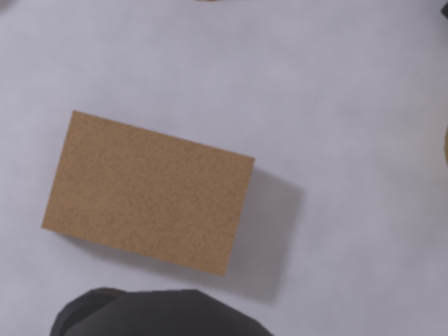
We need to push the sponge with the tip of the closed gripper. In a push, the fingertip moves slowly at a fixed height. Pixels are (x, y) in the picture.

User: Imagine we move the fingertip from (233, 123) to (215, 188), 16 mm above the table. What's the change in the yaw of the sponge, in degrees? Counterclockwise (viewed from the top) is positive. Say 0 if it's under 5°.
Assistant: -19
